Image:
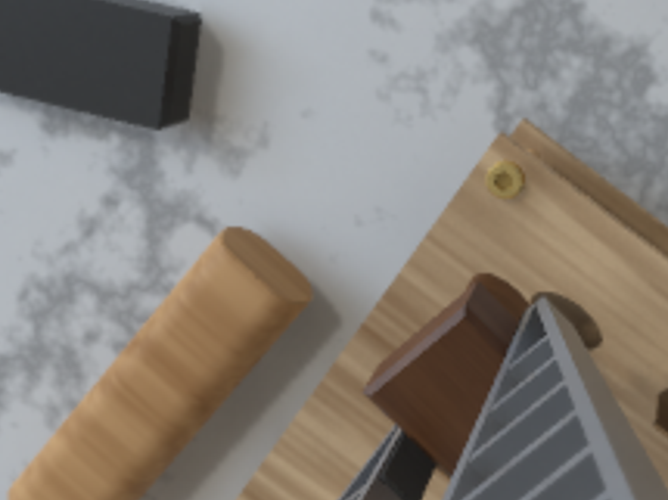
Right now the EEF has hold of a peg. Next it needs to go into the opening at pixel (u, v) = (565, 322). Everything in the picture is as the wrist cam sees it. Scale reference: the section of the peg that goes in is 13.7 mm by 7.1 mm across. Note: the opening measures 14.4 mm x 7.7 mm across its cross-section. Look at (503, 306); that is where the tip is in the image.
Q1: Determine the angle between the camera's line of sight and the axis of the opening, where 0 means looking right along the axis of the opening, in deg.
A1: 24 degrees
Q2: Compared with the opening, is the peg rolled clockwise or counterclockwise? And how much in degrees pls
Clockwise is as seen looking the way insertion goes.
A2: clockwise, 13 degrees
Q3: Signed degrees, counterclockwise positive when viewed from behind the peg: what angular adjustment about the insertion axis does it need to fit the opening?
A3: +13
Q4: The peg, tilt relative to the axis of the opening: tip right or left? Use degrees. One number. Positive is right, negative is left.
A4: -7
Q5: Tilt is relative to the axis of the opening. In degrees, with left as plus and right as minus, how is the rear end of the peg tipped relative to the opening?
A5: -7°
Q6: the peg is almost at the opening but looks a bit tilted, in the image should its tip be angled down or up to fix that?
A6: its tip should be angled down.
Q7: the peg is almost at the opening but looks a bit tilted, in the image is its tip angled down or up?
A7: its tip is angled up.
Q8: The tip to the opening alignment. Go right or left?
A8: right
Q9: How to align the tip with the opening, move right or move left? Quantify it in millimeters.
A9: right, 7 mm
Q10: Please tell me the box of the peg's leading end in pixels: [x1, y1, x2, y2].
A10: [470, 272, 537, 338]
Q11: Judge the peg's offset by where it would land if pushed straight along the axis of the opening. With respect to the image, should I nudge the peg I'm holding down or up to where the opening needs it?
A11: down
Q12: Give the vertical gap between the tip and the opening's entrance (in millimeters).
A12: 12 mm
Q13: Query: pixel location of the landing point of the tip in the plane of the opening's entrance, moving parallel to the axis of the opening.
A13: (523, 284)
